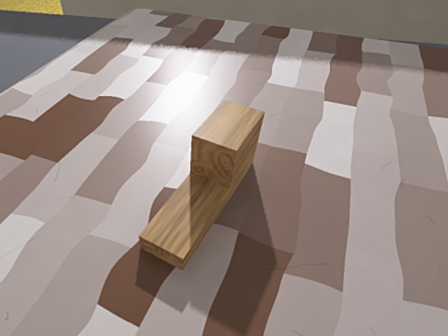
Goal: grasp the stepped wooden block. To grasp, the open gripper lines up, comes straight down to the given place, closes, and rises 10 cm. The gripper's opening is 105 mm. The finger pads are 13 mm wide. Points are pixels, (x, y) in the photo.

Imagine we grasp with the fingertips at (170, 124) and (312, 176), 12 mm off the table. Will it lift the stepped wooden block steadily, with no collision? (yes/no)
yes
